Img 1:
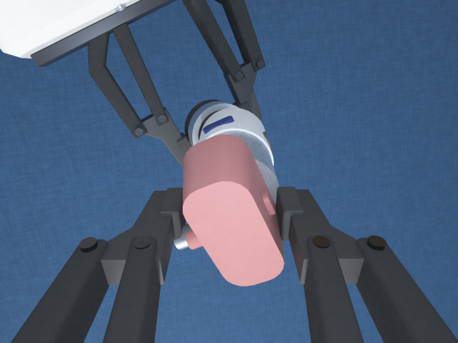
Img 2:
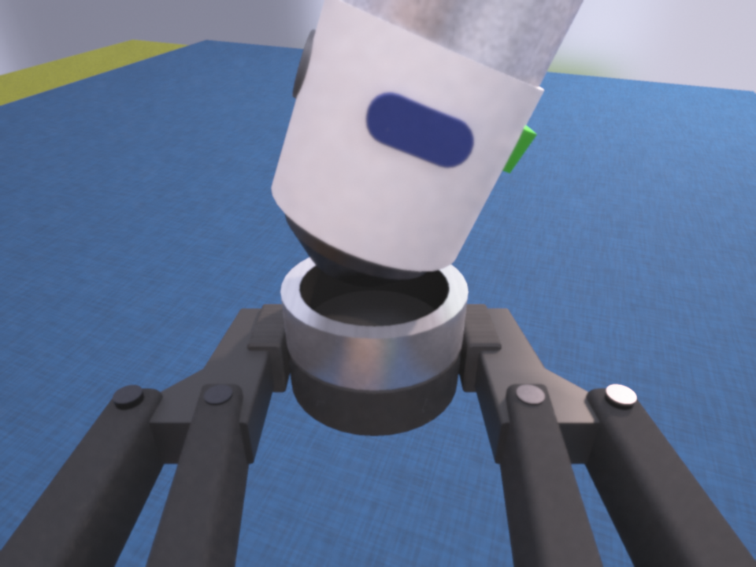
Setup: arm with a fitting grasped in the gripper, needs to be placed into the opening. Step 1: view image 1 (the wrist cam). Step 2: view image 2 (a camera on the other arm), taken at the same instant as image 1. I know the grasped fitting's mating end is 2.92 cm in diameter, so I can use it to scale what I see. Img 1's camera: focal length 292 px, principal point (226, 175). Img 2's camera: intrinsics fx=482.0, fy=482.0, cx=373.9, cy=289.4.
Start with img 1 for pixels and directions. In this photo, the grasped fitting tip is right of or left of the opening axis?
right
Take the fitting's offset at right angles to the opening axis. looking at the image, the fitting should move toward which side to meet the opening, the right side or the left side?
the left side
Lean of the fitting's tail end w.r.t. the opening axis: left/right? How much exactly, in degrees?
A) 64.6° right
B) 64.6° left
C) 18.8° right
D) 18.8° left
D
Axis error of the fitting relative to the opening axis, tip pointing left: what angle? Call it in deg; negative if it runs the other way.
-18.8
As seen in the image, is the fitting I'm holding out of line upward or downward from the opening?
upward
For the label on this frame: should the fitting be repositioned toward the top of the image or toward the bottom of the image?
Bottom
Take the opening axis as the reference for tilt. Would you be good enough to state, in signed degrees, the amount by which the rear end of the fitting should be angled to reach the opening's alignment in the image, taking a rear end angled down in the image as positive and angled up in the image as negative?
-9.0°
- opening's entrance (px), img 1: (222, 135)
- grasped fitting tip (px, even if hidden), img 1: (233, 133)
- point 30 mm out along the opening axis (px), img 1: (241, 147)
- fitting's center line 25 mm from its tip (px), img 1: (233, 151)
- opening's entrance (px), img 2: (374, 283)
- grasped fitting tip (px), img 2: (348, 262)
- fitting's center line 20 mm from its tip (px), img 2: (386, 168)
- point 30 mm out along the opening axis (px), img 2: (374, 130)
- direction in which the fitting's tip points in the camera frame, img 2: [-0.36, 0.80, 0.48]
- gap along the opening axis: 4.7 mm
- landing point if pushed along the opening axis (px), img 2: (349, 282)
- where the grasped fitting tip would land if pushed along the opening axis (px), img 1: (230, 131)
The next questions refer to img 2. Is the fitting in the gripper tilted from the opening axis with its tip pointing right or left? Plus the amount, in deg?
left, 21.0°
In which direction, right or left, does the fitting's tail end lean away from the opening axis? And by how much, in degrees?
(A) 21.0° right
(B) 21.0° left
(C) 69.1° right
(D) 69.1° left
A
